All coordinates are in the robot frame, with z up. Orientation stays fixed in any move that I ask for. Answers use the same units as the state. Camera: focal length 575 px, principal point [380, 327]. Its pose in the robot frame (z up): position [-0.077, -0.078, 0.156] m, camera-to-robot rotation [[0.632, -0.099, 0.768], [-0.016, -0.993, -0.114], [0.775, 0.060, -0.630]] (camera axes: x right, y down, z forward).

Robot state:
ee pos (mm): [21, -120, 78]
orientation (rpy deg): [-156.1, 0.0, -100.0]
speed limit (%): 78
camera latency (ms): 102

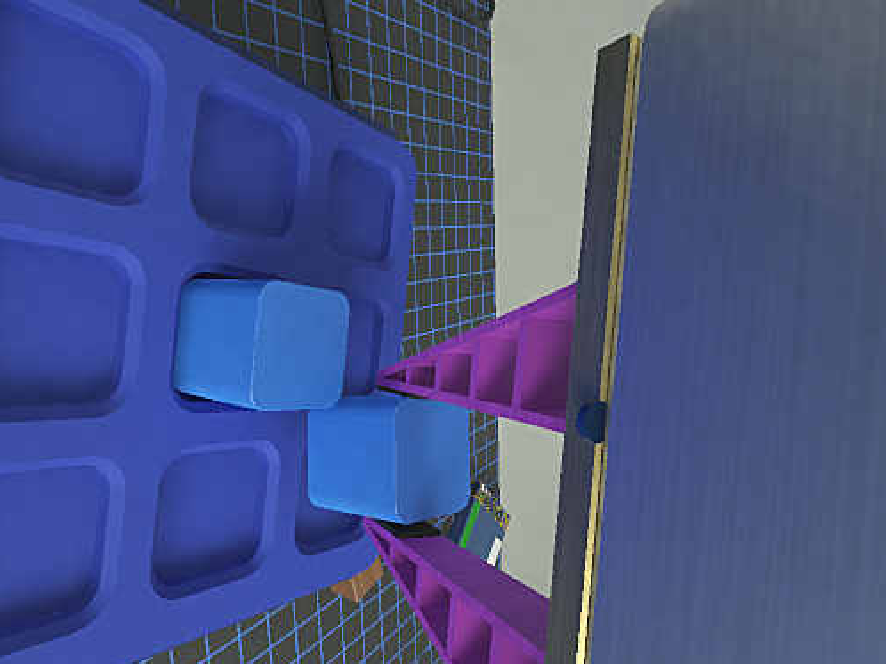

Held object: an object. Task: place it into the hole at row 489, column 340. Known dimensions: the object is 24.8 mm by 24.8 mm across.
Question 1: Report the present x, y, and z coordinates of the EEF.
[21, -120, 78]
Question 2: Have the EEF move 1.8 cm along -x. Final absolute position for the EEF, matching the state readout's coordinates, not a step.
[3, -120, 78]
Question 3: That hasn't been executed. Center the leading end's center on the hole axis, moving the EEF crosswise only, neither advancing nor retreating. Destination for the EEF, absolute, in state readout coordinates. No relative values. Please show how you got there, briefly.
Now at [21, -120, 78]
Move by [11, -17, 0]
x: 21 + 11 = 32
y: -120 - 17 = -137
z: 78 + 0 = 78
=> [32, -137, 78]
